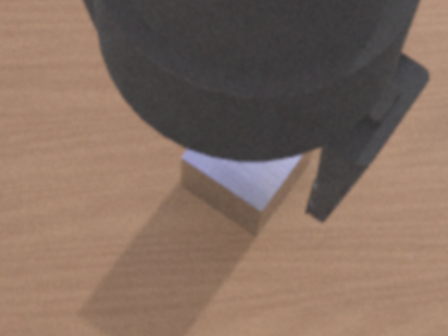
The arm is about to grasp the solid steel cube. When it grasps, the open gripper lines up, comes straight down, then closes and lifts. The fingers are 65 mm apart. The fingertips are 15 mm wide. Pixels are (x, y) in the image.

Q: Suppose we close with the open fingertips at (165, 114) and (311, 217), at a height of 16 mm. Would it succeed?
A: Yes
